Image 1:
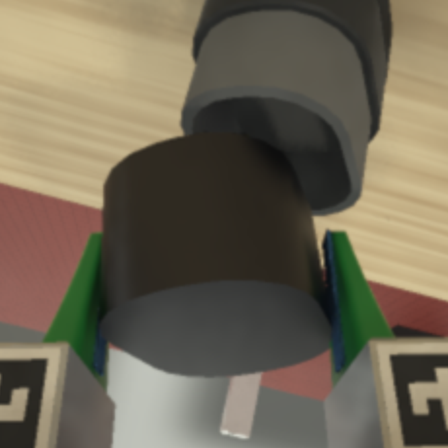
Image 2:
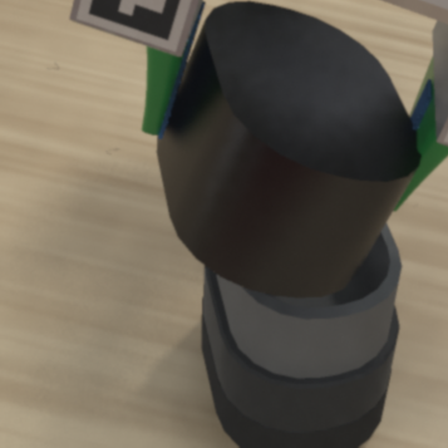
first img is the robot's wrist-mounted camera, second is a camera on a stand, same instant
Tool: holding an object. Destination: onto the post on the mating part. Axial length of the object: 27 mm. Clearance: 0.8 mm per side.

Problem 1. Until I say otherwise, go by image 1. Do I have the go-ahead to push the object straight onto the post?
Not yet. Swing the object's back end 17 degrees left and 8 degrees farther from the camera, pivoting on its leading end. Move the object 9.3 mm right and 5.8 mm closer to the camera. Then slide it straight on.
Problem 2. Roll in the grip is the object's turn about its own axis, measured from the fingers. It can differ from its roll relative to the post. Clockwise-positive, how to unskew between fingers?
+19°
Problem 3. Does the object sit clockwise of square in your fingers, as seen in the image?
No
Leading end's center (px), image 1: [215, 211]
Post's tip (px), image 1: [274, 162]
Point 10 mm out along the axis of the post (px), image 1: [265, 206]
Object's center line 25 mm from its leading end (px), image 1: [225, 329]
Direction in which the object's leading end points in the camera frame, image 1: [-0.09, -0.87, 0.49]
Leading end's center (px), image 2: [257, 198]
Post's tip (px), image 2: [307, 229]
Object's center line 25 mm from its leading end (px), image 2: [309, 92]
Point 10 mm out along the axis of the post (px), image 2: [311, 191]
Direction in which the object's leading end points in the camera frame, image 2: [-0.43, 0.76, 0.49]
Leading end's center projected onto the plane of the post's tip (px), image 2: [254, 240]
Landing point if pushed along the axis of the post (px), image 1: [227, 166]
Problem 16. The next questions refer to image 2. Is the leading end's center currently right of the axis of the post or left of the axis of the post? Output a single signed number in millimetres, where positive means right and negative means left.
-10.0
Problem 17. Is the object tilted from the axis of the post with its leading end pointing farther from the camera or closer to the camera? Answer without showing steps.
Closer
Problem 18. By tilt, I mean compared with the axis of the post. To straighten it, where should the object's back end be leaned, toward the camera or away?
It should be leaned toward the camera.
